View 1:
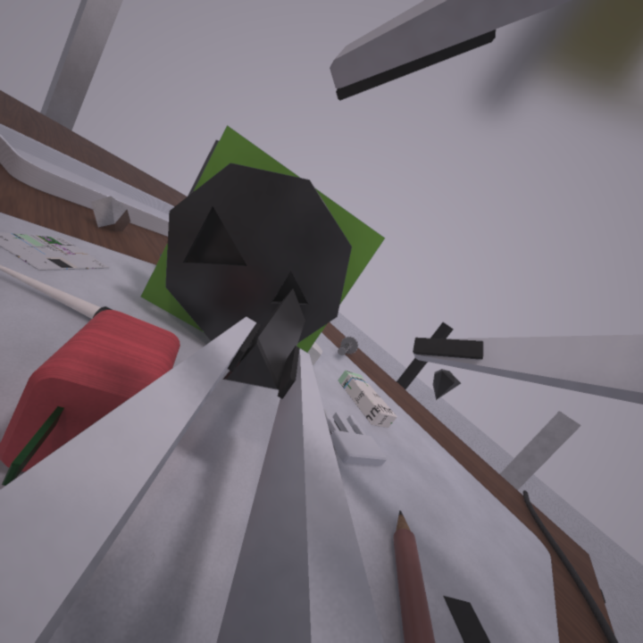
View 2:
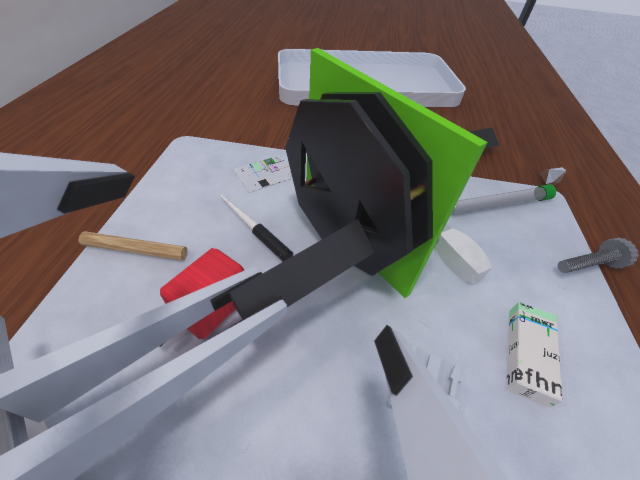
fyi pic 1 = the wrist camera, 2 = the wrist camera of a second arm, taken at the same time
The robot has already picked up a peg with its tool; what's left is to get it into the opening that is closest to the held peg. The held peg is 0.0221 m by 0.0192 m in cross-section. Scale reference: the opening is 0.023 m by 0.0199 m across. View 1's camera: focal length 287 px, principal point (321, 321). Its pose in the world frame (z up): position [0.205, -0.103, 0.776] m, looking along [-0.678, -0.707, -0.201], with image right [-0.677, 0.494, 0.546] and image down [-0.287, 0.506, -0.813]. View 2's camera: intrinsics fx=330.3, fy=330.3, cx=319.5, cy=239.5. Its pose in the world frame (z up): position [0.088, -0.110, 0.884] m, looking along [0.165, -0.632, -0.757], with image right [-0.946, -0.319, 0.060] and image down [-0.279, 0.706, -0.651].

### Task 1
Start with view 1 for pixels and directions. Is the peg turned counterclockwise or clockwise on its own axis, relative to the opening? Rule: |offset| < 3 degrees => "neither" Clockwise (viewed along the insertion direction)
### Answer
clockwise

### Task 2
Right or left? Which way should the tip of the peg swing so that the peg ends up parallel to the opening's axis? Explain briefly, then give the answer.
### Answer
Tip at (290, 307)
50 mm back along its center line: (273, 336)
If it were straight, that would be at (282, 330)
The difference has a component of 9.7 px left
At about 2.15 px/mm, that's 9.7 / 2.15 = 4.5 mm
Its tail end leans asin(4.5 / 50) = 5° that way, so its tip points right
Answer: left

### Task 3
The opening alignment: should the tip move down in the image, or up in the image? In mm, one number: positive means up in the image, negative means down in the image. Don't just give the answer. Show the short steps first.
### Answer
Tip at (290, 307), opening at (290, 293)
Gap along the axis ≈ 4.0 mm
Pushed straight in, it lands at (290, 306)
Its miss has a component of 13.1 px down in the image
Scale that way ≈ 1.53 px/mm
Offset = 13.1 / 1.53 = 8.6 mm
Answer: 8.6

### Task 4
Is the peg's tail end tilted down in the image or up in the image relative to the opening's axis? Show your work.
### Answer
Tip at (290, 307)
50 mm back along its center line: (273, 336)
If it were straight, that would be at (282, 330)
The difference has a component of 5.7 px down in the image
At about 2.04 px/mm, that's 5.7 / 2.04 = 2.8 mm
Its tail end leans asin(2.8 / 50) = 3° that way, so its tip points up in the image
Answer: down
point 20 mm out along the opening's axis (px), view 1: (287, 298)
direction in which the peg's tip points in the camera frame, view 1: [0.05, -0.32, 0.95]
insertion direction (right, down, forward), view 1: [-0.04, -0.26, 0.96]
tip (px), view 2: (362, 236)
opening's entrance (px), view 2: (364, 220)
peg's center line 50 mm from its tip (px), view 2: (292, 277)
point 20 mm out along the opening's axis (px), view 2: (338, 234)
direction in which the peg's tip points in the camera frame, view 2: [0.82, -0.47, 0.34]
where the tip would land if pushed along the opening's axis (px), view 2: (367, 233)

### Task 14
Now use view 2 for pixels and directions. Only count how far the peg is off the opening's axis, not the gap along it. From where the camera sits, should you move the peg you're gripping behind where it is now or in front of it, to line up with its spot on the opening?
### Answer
In front

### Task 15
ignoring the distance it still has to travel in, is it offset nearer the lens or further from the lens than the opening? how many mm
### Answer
further from the lens, 3.8 mm

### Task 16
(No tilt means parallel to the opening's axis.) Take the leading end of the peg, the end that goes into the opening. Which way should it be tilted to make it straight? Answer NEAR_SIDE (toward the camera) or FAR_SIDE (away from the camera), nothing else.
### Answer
FAR_SIDE

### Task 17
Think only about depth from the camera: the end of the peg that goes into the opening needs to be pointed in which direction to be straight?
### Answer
Away from the camera
